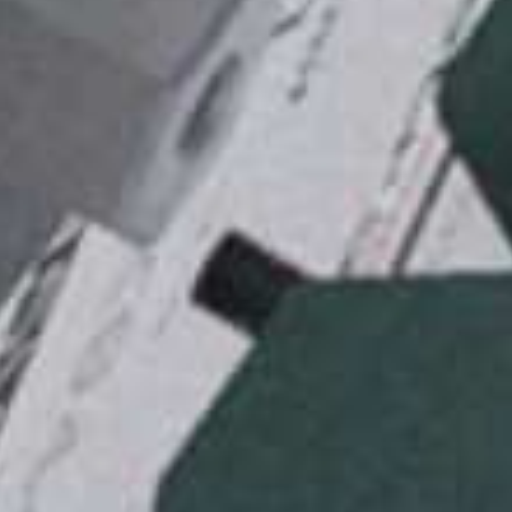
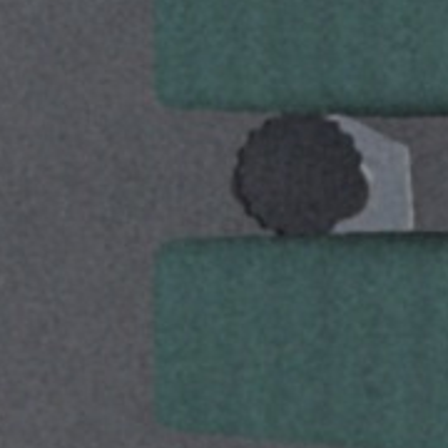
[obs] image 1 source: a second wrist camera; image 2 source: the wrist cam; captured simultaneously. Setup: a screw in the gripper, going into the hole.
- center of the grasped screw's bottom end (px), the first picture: (211, 265)
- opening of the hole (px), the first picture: (207, 114)
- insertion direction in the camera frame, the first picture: [-0.87, -0.47, 0.11]
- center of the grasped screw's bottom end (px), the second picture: (252, 186)
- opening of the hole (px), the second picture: (344, 192)
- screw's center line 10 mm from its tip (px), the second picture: (281, 179)
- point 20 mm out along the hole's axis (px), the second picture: (423, 195)
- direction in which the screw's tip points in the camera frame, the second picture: [-0.16, 0.05, 0.99]
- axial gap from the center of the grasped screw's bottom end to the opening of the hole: 1.3 mm
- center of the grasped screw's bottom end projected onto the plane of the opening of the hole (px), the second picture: (248, 186)
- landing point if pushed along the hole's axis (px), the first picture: (174, 245)
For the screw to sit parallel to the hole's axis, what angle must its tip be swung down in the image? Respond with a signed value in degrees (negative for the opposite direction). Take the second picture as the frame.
-3
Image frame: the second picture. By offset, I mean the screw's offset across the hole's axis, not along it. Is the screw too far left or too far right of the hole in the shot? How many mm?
Left, 6.4 mm
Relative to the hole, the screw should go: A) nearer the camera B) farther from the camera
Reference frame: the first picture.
A
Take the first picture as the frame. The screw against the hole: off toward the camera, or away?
away
